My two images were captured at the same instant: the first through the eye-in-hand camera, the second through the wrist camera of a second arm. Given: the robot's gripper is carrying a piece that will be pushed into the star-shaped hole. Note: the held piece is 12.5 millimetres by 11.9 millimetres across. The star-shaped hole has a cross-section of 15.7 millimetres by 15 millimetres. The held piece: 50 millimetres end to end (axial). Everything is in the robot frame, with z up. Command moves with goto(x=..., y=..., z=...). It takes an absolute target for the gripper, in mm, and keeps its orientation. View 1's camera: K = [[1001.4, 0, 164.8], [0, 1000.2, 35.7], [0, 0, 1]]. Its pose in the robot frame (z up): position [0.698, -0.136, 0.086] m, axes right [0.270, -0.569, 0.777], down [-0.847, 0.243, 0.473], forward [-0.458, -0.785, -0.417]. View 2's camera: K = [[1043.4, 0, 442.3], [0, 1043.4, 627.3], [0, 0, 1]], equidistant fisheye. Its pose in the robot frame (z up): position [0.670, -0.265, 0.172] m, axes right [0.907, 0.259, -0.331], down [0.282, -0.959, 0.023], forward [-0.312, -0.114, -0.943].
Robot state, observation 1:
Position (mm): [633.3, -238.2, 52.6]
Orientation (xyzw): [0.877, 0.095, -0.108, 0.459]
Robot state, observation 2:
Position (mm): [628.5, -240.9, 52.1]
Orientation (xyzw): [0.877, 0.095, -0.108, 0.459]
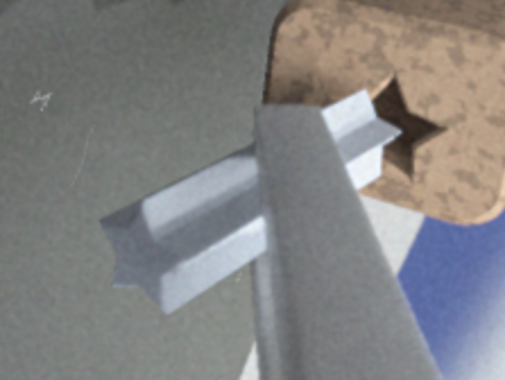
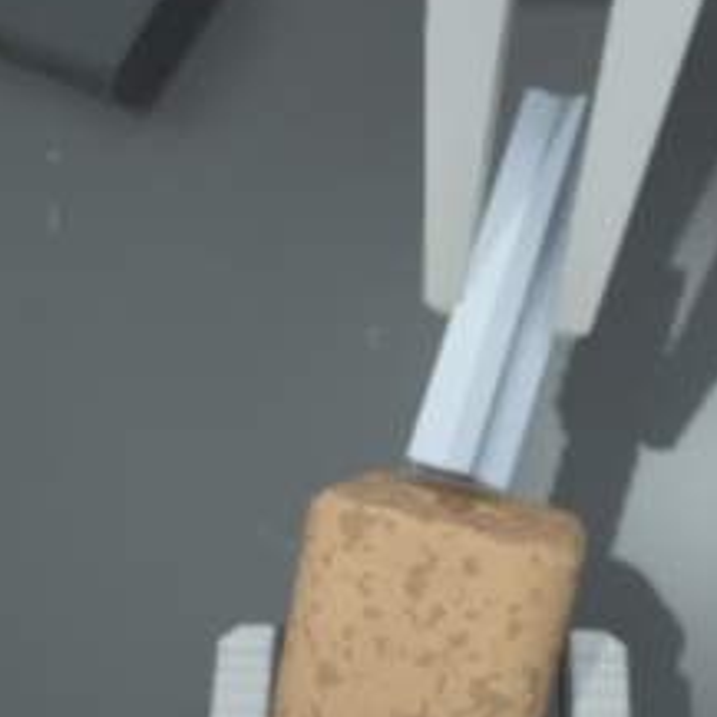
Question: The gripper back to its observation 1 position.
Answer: goto(x=633.3, y=-238.2, z=52.6)
